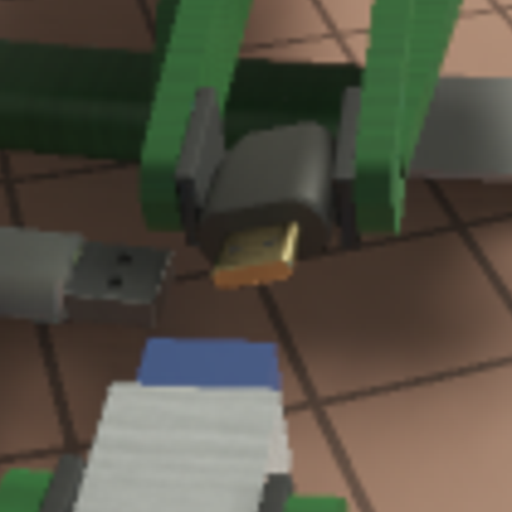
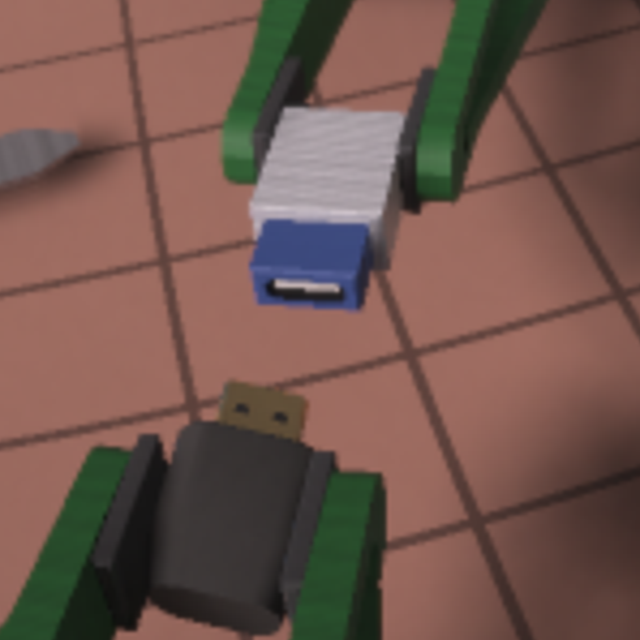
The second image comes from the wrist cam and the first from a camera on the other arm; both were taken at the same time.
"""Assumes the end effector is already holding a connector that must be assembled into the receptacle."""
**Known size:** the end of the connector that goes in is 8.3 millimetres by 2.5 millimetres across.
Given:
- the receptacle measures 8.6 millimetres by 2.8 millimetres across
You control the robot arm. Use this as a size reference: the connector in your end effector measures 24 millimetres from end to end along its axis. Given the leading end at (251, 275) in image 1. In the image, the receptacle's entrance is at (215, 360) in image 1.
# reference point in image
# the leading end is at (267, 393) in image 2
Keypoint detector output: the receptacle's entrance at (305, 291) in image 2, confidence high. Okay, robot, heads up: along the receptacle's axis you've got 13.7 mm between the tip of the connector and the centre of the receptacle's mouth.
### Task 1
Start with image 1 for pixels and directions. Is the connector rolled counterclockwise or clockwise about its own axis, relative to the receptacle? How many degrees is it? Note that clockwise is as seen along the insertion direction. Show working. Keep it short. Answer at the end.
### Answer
Across its leading end, its midline runs from (211, 281) to (291, 268)
Matched to the receptacle, that would run from (209, 273) to (293, 276)
So it's rolled about 13° clockwise
=> Clockwise, 13°

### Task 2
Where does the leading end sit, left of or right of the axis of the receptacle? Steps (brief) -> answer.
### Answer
Leading end at (251, 275), receptacle at (215, 360)
Gap along the axis ≈ 13.7 mm
Pushed straight in, it lands at (231, 368)
Its miss has a component of 16.8 px right
Scale that way ≈ 11.33 px/mm
Offset = 16.8 / 11.33 = 1.5 mm
=> Right

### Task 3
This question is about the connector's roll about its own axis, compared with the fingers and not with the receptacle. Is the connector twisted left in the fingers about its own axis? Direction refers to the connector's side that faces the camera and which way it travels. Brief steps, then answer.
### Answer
Across its leading end, its midline runs from (211, 281) to (291, 268)
Square in the fingers, that would run from (209, 273) to (293, 276)
So it's rolled about 13° left
=> Yes

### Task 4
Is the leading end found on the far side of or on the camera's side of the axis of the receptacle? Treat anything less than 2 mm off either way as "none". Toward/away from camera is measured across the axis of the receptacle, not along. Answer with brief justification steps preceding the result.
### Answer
Image 1: leading end at (251, 275), receptacle at (215, 360)
Image 2: leading end at (267, 393), receptacle at (305, 291)
Let g be the gap along the axis, d the offset away from image 1's camera, and s the offset to the right in image 1
s ≈ 1.5 mm
In image 1 it looks 9.0 mm out along the axis: 0.69 g - 0.73 d + 0.01 s = 9.0
In image 2 it looks 10.7 mm out along the axis: 0.72 g + 0.58 d + 0.39 s = 10.7
Solving: g = 13.6 mm, d = 0.6 mm
=> none

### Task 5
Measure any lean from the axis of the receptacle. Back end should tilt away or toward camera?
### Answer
toward

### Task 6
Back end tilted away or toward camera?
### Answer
away

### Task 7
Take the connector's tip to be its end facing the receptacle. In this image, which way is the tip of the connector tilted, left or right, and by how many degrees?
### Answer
Left, 2 degrees

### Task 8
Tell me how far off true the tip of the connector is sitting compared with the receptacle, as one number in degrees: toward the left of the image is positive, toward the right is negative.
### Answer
2°
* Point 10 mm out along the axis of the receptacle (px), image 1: (231, 291)
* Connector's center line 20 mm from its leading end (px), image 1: (280, 173)
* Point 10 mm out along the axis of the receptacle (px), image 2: (286, 360)
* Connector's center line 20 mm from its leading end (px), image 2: (224, 568)
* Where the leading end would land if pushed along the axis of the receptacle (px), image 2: (294, 297)

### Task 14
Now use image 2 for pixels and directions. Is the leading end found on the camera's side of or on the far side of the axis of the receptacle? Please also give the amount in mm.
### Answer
Far side, 1.3 mm

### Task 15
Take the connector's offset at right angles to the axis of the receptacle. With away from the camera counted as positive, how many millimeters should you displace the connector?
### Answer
-1.3 mm

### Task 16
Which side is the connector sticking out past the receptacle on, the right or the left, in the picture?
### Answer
left

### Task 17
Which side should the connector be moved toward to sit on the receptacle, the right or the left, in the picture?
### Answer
right
